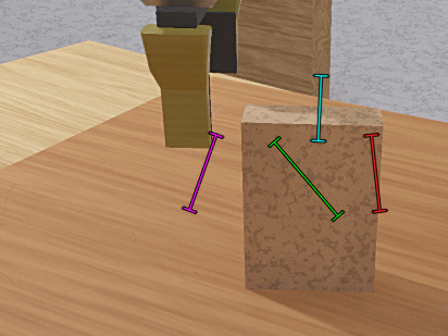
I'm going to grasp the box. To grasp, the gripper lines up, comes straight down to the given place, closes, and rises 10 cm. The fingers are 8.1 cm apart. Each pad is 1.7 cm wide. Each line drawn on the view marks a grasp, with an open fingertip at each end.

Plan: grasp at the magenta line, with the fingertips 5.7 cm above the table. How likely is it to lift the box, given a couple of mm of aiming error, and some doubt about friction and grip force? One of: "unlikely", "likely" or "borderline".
unlikely
